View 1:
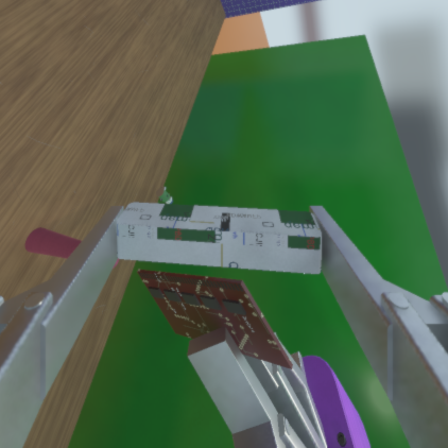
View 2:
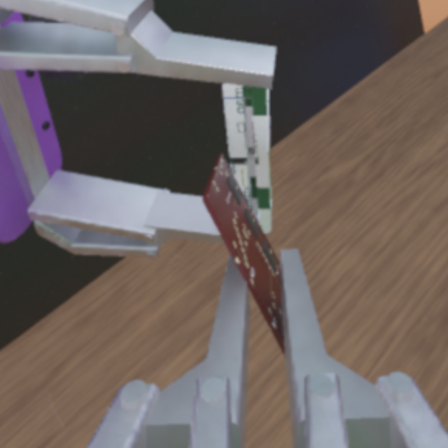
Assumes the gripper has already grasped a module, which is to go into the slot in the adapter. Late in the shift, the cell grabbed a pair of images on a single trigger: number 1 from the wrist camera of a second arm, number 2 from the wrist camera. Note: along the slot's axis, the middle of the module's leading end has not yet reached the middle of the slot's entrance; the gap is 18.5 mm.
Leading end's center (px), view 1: [180, 274]
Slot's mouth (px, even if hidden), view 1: [214, 249]
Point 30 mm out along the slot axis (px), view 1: [214, 310]
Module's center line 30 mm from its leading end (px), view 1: [211, 323]
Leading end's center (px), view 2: [263, 235]
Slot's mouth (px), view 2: [251, 170]
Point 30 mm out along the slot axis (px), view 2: [246, 235]
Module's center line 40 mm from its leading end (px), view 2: [265, 304]
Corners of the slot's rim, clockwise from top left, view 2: [243, 98], [251, 98], [258, 226], [252, 226]
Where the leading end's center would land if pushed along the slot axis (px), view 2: [264, 197]
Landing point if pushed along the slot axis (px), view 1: [180, 239]
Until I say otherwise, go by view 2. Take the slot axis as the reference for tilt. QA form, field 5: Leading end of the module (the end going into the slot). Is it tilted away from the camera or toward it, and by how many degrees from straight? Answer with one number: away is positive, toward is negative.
29°
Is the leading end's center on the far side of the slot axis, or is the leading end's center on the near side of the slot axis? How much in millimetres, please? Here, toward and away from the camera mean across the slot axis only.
Far side, 16.8 mm
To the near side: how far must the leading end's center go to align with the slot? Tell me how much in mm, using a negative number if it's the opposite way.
16.8
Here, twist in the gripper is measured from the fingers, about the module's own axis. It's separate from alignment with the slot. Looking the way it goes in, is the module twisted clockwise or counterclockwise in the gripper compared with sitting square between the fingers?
It's twisted counterclockwise in the gripper.
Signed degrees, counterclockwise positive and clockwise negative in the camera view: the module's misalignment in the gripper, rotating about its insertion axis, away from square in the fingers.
26°
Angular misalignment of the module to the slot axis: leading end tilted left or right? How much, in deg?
Left, 1 deg
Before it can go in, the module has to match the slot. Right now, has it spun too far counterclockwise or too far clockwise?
counterclockwise
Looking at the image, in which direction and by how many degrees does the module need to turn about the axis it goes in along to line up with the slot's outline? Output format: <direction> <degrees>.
clockwise 26
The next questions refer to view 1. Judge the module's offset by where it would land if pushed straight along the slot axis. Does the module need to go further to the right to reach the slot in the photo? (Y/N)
Y
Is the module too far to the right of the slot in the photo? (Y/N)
N
